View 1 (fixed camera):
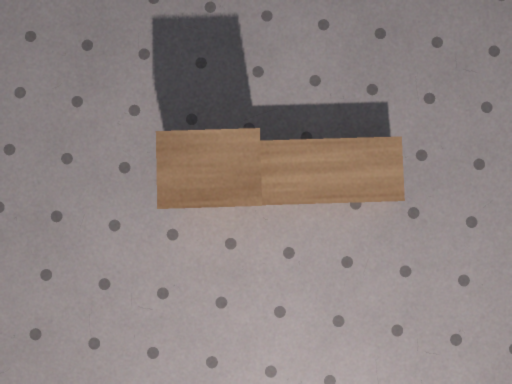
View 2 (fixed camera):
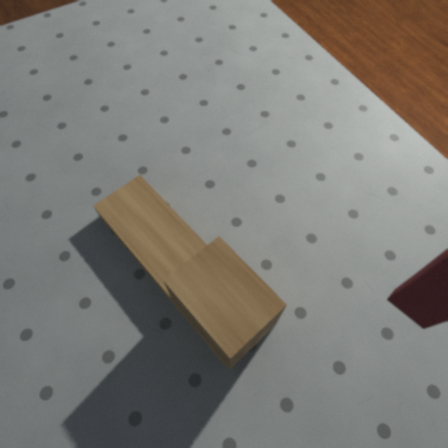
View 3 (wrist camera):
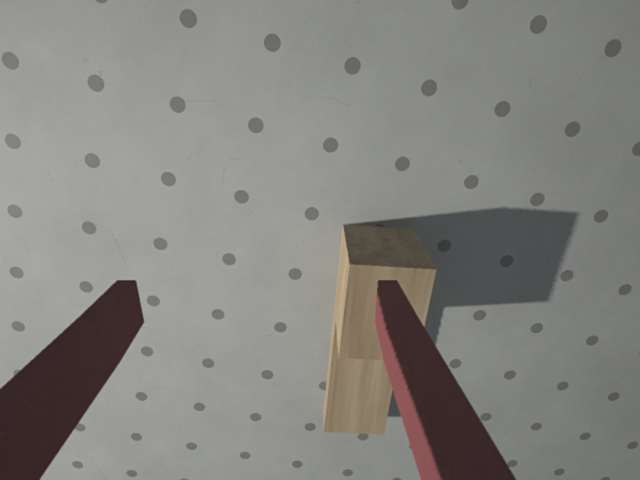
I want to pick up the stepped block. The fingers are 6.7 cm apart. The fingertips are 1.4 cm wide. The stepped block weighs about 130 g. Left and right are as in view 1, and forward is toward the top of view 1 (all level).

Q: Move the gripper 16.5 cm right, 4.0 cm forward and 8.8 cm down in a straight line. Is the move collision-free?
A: Yes
